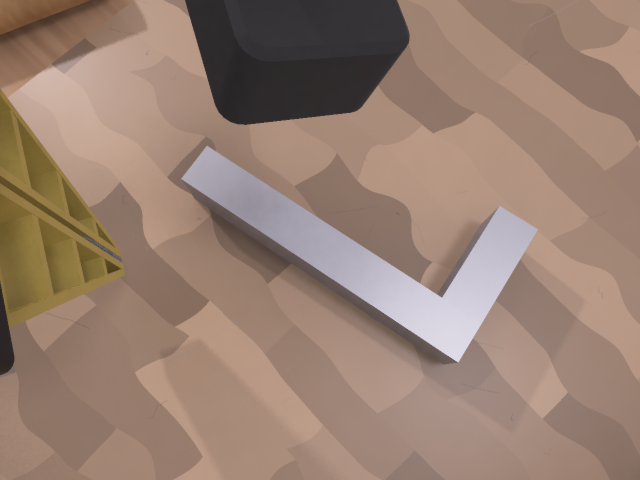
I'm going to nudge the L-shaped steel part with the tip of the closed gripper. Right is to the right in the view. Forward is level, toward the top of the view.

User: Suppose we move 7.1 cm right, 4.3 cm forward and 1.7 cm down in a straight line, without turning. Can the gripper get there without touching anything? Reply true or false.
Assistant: false
